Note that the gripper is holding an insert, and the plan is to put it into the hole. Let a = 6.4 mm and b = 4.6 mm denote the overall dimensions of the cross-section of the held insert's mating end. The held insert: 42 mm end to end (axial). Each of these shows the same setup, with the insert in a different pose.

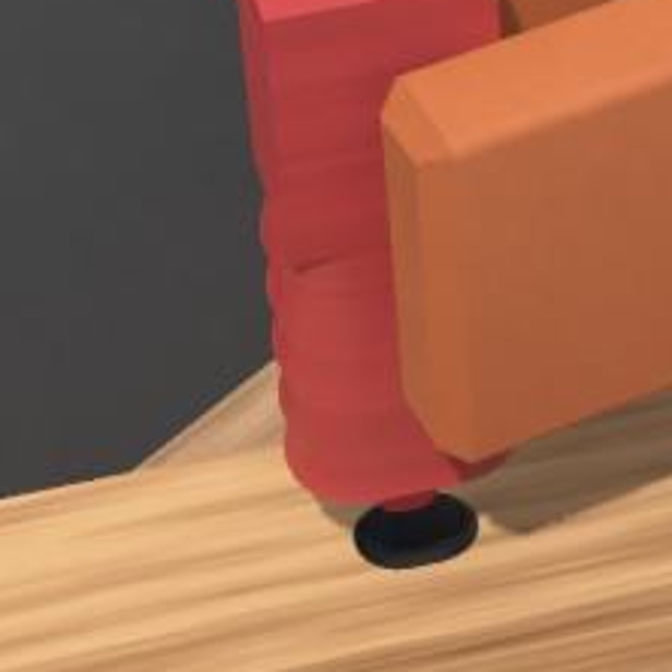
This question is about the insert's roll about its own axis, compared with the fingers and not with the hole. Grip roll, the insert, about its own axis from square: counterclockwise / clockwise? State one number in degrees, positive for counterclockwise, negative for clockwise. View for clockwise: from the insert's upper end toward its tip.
-12
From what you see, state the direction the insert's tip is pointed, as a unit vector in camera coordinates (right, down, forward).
[0.03, 0.76, 0.65]

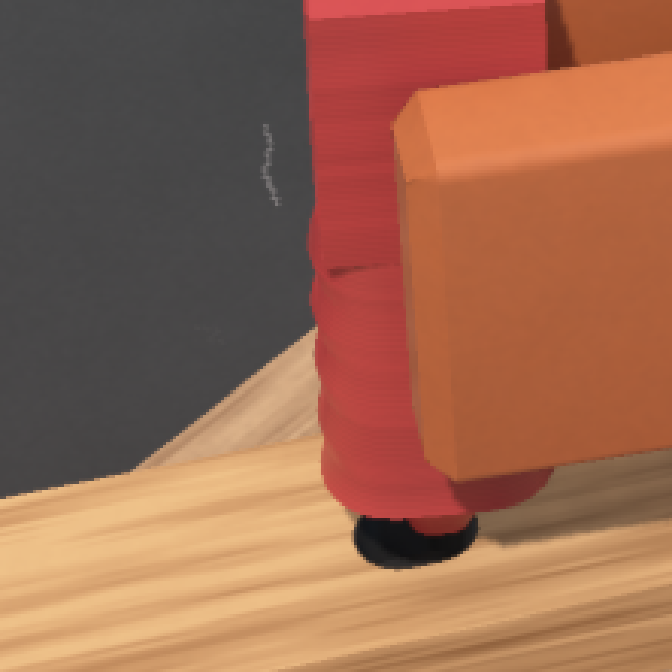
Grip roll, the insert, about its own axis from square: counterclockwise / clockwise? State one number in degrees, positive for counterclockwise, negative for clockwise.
-5
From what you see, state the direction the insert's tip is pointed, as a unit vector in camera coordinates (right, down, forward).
[0.01, 0.78, 0.63]

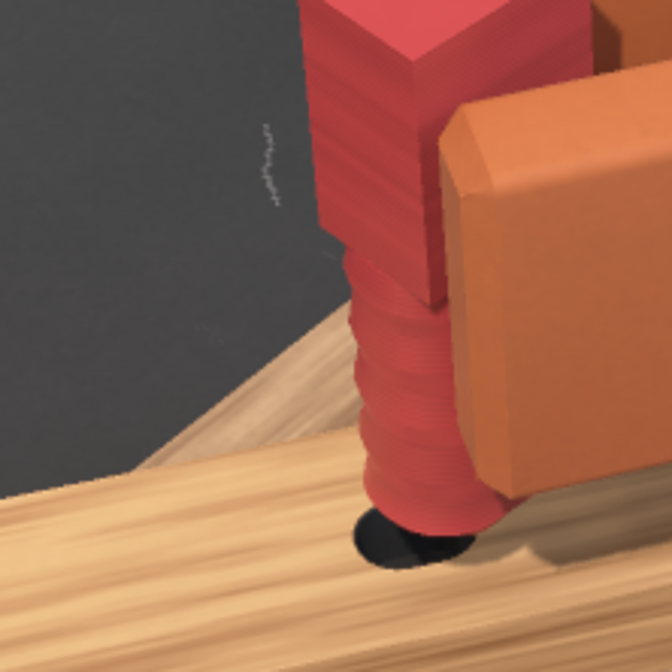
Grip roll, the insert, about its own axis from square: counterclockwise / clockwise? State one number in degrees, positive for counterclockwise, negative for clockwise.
27
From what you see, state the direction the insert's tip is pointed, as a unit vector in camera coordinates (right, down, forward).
[0.03, 0.75, 0.66]

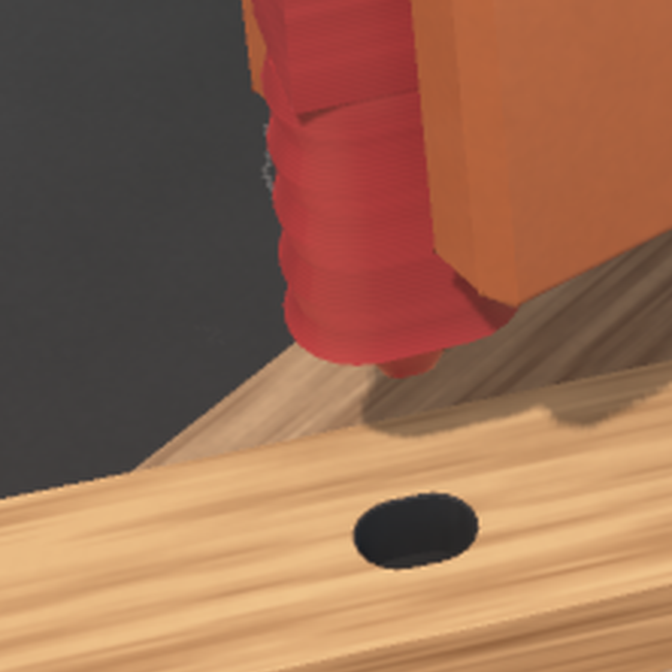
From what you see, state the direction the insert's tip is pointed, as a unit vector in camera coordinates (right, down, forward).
[0.03, 0.76, 0.64]

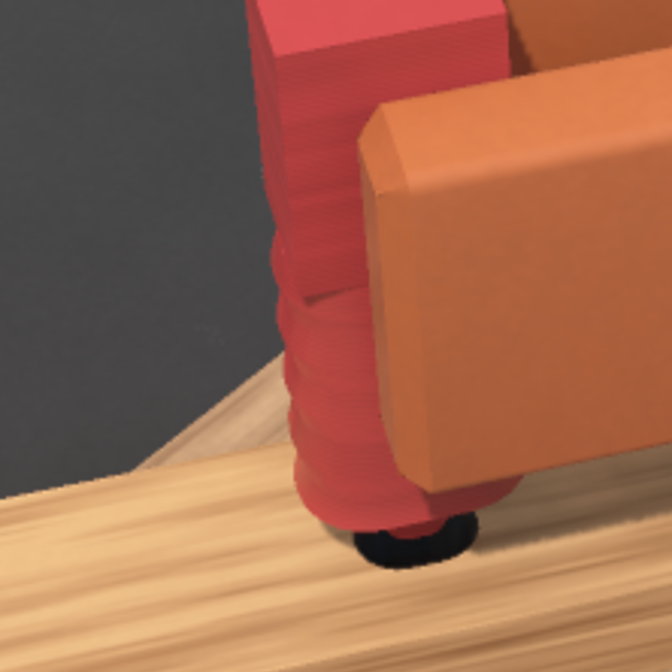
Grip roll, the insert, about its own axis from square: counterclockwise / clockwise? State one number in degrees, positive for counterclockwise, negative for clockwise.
0
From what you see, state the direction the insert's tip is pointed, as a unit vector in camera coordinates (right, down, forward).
[0.03, 0.75, 0.66]

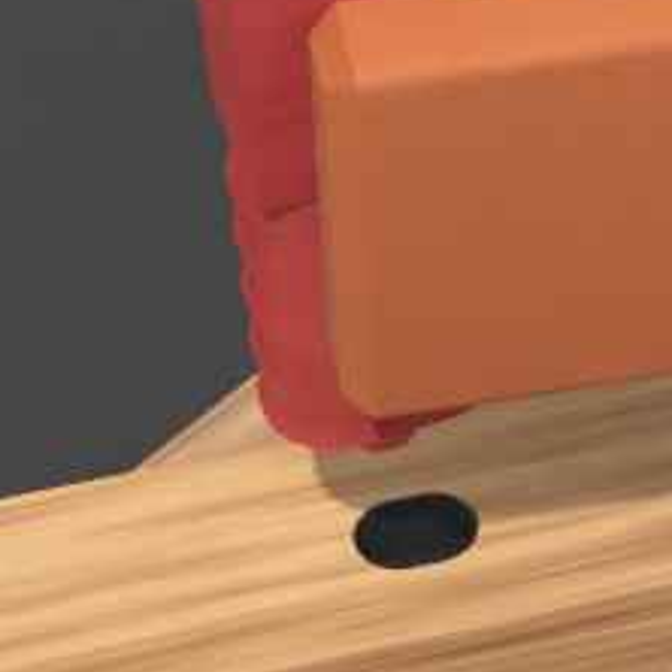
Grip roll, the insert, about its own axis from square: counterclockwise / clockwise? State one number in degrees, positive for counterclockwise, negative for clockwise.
7
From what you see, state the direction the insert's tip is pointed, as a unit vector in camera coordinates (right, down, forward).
[0.05, 0.73, 0.68]
